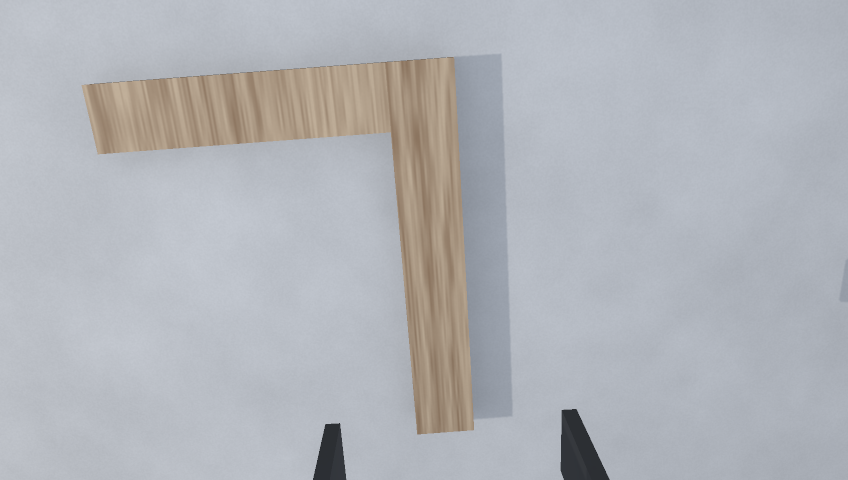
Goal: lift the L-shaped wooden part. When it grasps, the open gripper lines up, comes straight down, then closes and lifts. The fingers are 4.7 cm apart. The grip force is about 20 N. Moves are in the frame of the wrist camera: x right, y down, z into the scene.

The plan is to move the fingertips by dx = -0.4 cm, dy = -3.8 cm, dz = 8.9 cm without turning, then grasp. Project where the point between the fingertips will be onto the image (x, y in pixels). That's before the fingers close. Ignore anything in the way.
[428, 256]

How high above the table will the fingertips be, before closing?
0.8 cm

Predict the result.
It's held firmly, and lifts cleanly.
